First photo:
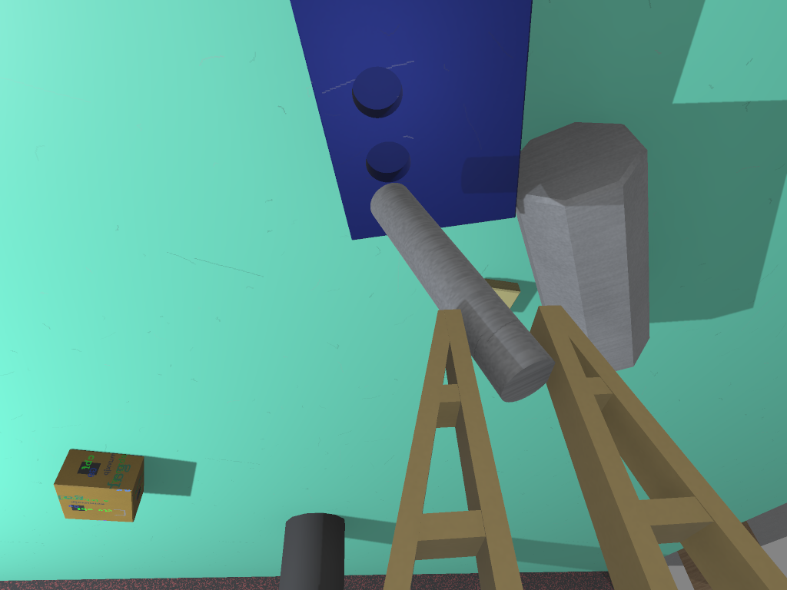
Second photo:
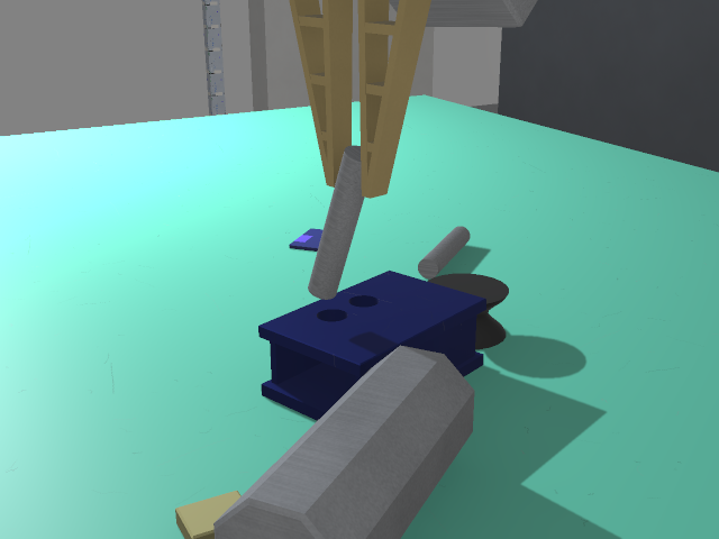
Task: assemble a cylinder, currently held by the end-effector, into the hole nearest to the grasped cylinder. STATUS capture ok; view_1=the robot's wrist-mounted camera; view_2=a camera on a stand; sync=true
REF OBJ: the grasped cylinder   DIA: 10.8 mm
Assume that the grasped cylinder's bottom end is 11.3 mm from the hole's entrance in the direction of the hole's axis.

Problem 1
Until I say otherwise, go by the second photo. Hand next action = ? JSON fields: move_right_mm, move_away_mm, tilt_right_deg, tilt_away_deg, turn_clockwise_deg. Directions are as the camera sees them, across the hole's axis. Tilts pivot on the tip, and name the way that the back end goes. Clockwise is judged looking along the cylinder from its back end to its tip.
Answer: {"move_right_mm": 3.6, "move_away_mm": 2.8, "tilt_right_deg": -13, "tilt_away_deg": 16, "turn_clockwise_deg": 0}
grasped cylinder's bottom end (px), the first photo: (390, 202)
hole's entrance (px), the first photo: (388, 162)
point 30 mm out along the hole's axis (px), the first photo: (394, 234)
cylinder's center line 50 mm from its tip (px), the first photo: (501, 346)
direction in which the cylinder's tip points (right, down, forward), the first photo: [-0.41, -0.65, 0.65]
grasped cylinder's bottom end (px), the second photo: (322, 290)
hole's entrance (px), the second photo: (332, 315)
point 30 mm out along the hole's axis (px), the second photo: (331, 239)
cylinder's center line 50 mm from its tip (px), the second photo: (354, 174)
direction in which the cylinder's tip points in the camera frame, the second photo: [-0.24, 0.79, 0.56]
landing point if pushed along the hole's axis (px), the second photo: (322, 318)
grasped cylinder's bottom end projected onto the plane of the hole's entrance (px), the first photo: (388, 177)
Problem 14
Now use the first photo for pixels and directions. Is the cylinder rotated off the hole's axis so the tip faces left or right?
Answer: left
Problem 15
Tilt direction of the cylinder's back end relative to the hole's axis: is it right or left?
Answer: right
